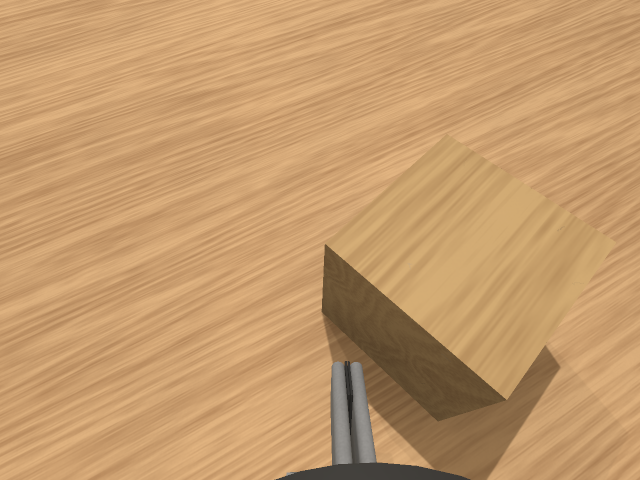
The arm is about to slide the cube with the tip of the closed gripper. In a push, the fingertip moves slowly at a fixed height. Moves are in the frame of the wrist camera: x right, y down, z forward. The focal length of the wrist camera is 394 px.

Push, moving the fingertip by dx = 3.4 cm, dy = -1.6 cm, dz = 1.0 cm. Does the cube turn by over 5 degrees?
Yes.

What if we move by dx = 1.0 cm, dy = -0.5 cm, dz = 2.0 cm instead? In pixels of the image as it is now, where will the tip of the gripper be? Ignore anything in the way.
[367, 352]

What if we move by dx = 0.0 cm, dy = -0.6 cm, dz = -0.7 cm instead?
[347, 374]

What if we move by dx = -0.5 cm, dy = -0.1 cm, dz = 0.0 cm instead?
[330, 383]

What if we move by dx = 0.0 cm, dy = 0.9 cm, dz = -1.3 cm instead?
[348, 431]

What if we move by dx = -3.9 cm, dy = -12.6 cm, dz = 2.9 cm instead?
[245, 52]
